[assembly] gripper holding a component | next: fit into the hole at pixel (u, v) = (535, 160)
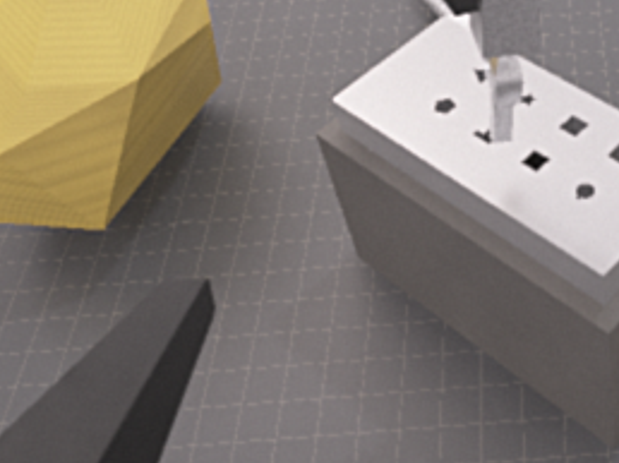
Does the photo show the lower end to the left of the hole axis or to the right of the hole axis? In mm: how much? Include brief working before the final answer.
Lower end at [500, 136], hole at [535, 160]
Gap along the axis ≈ 9.2 mm
Pushed straight in, it lands at [505, 168]
Its miss has a component of 30.6 px to the left
Scale that way ≈ 5.12 px/mm
Offset = 30.6 / 5.12 = 6.0 mm
Answer: 6.0 mm left
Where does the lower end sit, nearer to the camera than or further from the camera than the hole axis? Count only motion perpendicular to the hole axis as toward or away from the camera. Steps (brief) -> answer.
Lower end at [500, 136], hole at [535, 160]
Gap along the axis ≈ 9.2 mm
Pushed straight in, it lands at [505, 168]
Its miss has a component of 3.7 px nearer to the camera
Scale that way ≈ 3.82 px/mm
Offset = 3.7 / 3.82 = 1.0 mm
Answer: Nearer
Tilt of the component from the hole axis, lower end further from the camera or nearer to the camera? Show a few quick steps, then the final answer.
If it were straight, the component would be seen about 43° from end-on
It's seen about 50° from end-on
Its back end leans 50 - 43 = 7° further from the camera, so its lower end points nearer to the camera
Answer: Nearer
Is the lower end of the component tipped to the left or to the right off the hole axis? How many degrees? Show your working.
Lower end at [500, 136]
20 mm back along its center line: [503, 49]
If it were straight, that would be at [489, 58]
The difference has a component of 15.2 px to the right
At about 5.71 px/mm, that's 15.2 / 5.71 = 2.7 mm
Its back end leans asin(2.7 / 20) = 8° that way, so its lower end points to the left
Answer: 8° left
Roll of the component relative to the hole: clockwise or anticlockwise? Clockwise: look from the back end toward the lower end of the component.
Clockwise
